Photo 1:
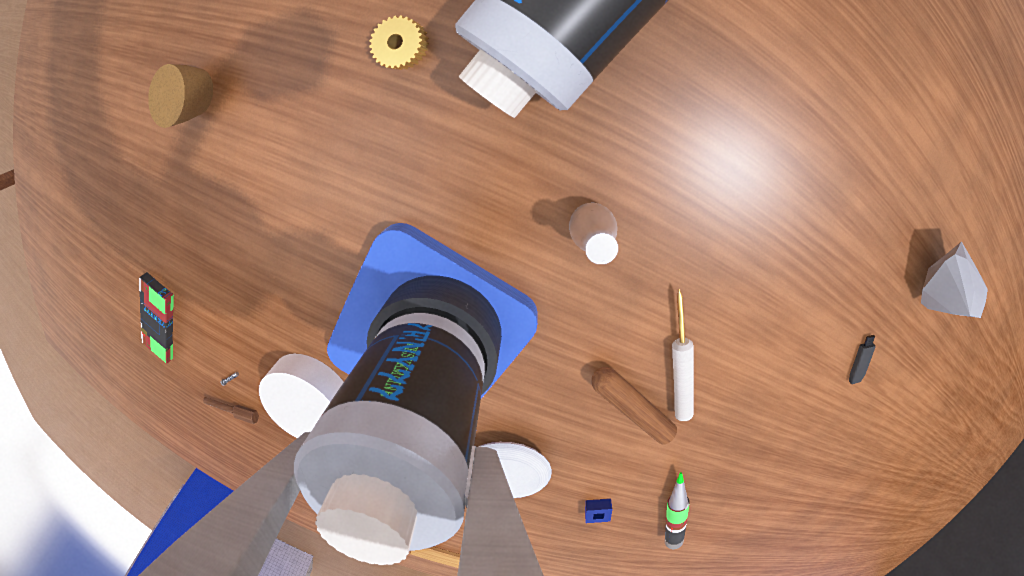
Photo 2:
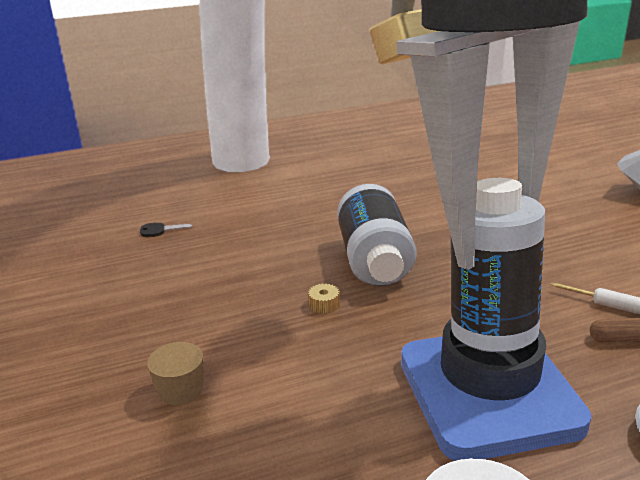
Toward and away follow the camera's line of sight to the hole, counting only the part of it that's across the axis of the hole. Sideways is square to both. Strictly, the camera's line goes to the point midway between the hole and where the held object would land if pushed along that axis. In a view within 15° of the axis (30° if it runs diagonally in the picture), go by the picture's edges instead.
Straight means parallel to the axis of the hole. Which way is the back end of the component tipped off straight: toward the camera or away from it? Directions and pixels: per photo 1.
The back end is tipped toward the camera.
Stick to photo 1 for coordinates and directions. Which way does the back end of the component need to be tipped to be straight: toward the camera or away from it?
The back end needs to be tipped away from the camera.
